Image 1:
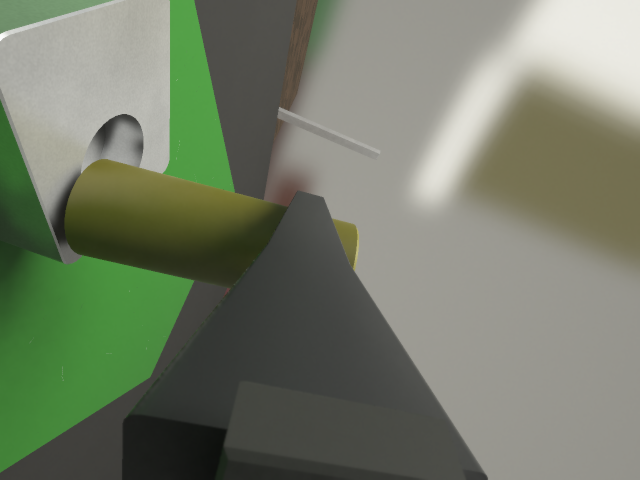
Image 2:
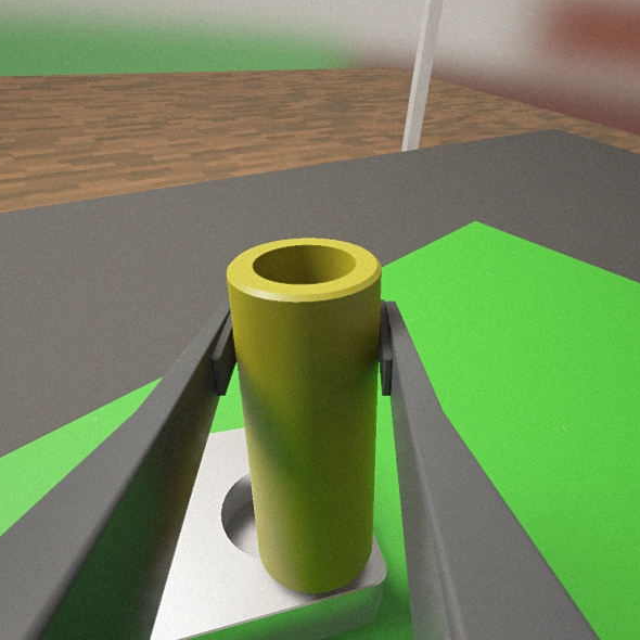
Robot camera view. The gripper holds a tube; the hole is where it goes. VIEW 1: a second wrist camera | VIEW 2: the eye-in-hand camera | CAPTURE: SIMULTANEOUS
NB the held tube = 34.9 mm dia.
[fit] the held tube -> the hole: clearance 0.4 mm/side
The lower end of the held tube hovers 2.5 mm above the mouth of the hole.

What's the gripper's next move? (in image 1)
Swing the tube's back end 8° toward the bottom of the picture, pivoting on its tip. Move the tube 17.7 mm toward the top of the picture and 3.5 mm further from the camera. Then slide it straight in.
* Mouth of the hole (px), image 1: [115, 162]
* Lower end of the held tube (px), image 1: [97, 207]
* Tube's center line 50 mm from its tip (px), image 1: [237, 241]
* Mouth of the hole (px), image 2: [276, 509]
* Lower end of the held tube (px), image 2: [315, 540]
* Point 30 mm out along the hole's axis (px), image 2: [279, 445]
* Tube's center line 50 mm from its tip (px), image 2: [310, 411]
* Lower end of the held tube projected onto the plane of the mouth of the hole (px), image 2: [315, 545]
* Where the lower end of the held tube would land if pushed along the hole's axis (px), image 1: [90, 204]
